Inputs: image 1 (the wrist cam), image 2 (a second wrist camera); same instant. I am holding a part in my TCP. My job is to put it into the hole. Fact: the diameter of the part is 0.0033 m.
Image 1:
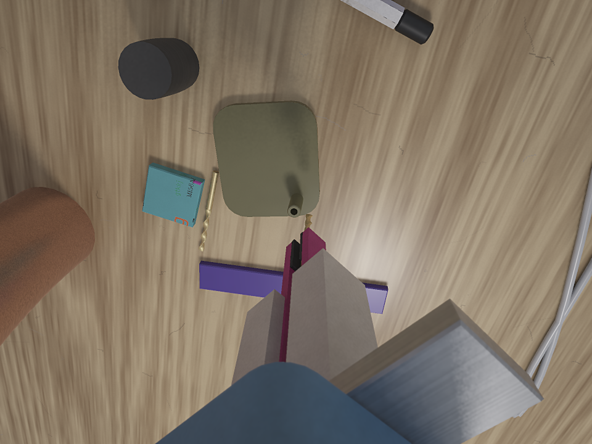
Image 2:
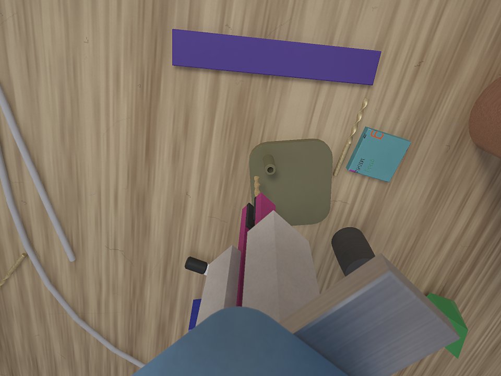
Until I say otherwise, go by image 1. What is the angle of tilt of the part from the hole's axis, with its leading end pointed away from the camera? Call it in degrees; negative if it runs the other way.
2
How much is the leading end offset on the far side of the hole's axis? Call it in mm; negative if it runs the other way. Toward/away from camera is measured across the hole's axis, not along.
-2.8
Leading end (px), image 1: (309, 215)
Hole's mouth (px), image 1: (293, 211)
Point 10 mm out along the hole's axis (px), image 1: (291, 220)
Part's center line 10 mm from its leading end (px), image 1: (308, 224)
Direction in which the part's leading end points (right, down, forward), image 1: [0.06, -0.41, 0.91]
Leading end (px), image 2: (257, 177)
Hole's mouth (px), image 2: (270, 169)
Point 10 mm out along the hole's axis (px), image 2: (271, 177)
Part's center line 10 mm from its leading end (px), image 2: (257, 185)
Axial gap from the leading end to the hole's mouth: 6.7 mm
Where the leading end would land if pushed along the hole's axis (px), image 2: (256, 172)
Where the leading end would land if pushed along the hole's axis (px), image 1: (310, 209)
